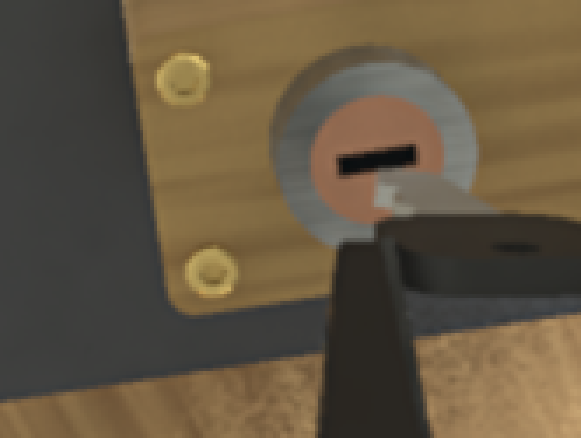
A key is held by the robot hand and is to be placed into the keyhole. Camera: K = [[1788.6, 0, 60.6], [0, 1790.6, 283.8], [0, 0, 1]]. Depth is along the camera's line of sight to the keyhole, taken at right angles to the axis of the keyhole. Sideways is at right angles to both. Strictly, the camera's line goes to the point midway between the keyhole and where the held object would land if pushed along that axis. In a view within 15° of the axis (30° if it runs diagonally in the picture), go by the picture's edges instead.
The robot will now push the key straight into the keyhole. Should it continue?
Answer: Not yet. Tilt the key's tail end 7° to the left and 3° away from the viewer, pivoting on its tip. Twist it 10° anticlockwise, as seen from its tail end. Then slide it straight in.
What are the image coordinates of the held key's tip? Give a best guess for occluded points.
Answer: [388, 179]
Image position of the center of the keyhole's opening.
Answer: [377, 160]
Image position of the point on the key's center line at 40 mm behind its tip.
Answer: [508, 263]
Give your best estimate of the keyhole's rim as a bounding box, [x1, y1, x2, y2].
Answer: [336, 143, 419, 177]
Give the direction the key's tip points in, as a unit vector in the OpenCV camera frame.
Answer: [-0.07, -0.23, 0.97]
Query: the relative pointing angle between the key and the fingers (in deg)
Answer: 33°
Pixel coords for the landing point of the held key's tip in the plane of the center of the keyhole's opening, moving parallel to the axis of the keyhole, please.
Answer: [377, 160]
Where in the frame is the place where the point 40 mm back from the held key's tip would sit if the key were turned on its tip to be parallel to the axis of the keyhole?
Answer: [469, 312]
